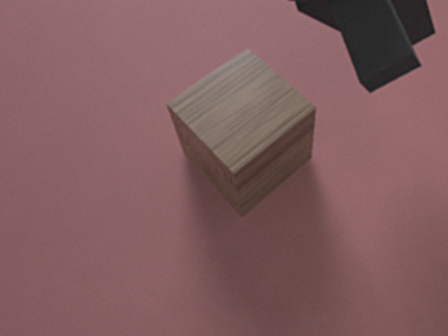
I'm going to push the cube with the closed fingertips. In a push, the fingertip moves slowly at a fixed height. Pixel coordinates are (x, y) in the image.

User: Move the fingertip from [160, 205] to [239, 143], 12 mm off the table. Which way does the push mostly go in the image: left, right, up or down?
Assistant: right

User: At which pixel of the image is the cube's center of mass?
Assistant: [244, 132]

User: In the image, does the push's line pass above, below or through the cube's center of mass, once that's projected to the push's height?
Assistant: Through it

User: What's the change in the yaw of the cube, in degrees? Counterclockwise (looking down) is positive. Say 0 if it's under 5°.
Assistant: 0
